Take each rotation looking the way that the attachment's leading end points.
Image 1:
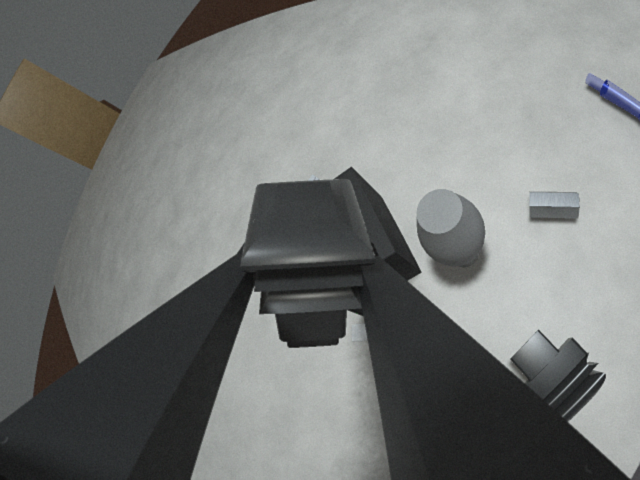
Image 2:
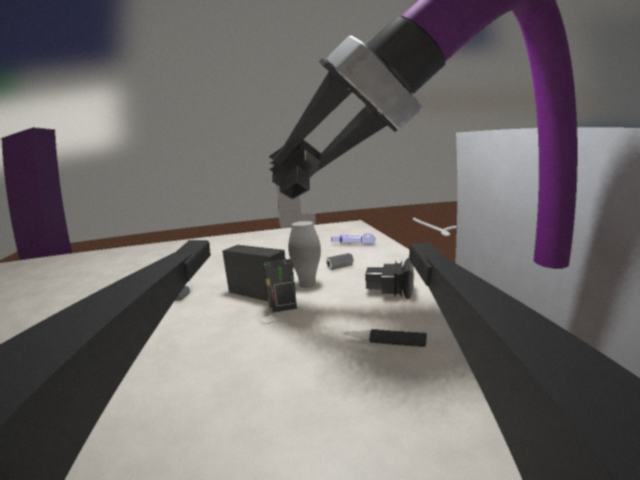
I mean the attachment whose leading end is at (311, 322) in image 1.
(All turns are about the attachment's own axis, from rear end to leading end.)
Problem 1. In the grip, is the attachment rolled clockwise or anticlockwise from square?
anticlockwise

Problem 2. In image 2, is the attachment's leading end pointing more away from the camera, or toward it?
toward
